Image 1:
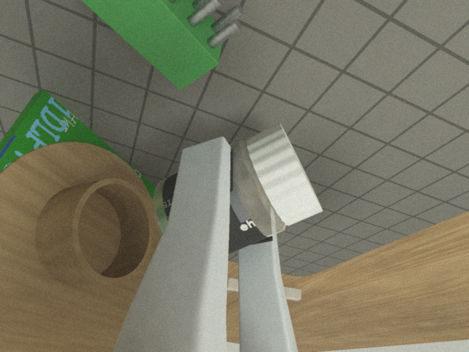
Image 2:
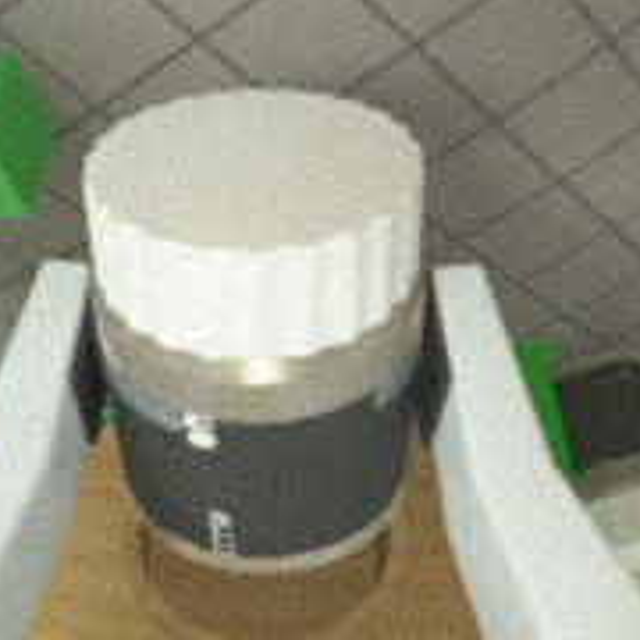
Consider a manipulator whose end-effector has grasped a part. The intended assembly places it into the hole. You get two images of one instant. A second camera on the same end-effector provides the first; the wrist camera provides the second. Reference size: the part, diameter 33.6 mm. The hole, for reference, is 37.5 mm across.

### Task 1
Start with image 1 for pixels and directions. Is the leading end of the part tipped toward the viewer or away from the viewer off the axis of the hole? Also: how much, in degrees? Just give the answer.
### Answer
7° toward
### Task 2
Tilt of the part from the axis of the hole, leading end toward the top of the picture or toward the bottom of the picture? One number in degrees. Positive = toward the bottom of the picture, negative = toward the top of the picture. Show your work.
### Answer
Leading end at (178, 223)
30 mm back along its center line: (251, 189)
If it were straight, that would be at (255, 214)
The difference has a component of 25.3 px toward the top of the picture
At about 3.0 px/mm, that's 25.3 / 3.0 = 8.4 mm
Its rear end leans asin(8.4 / 30) = 16° that way, so its leading end points toward the bottom of the picture
So: 16
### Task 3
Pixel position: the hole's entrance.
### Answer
(118, 229)
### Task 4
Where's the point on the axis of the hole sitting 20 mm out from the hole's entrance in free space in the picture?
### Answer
(158, 224)
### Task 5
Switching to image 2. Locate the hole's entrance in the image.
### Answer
(264, 533)
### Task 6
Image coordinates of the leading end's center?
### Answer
(266, 476)
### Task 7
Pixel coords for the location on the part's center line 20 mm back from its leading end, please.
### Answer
(262, 370)
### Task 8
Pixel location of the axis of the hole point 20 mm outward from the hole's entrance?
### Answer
(266, 493)
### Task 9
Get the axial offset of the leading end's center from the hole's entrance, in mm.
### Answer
29.3
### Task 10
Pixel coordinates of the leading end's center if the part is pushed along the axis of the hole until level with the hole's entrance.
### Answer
(264, 539)
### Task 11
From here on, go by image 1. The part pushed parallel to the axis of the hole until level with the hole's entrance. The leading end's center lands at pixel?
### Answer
(117, 231)
